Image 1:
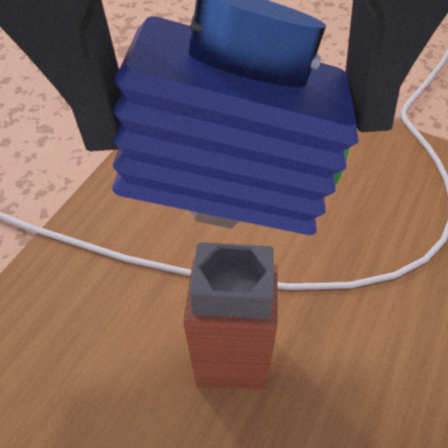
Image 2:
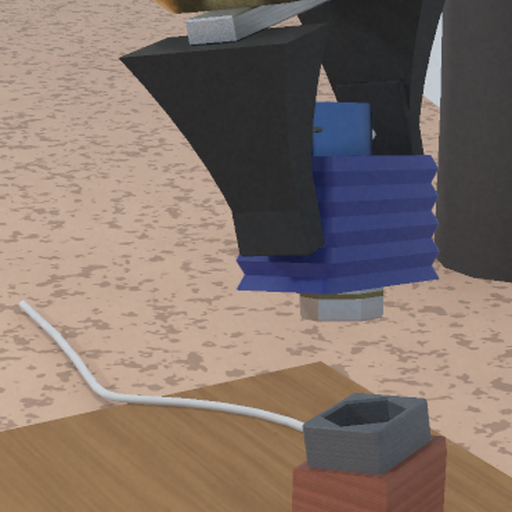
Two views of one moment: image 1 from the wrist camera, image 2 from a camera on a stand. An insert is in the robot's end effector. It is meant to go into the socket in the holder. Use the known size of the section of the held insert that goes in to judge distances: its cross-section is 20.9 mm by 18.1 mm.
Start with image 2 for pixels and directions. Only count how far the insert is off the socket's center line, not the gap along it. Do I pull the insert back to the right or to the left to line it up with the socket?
right
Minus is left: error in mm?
-3.1 mm
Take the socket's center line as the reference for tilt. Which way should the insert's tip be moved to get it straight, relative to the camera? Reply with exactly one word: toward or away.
away
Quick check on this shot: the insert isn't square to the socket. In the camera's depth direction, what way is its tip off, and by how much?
Toward the camera, 9°
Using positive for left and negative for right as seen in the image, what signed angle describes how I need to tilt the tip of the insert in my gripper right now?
-6°
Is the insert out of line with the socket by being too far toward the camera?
Yes
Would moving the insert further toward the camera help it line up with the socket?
No
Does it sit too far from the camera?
No.
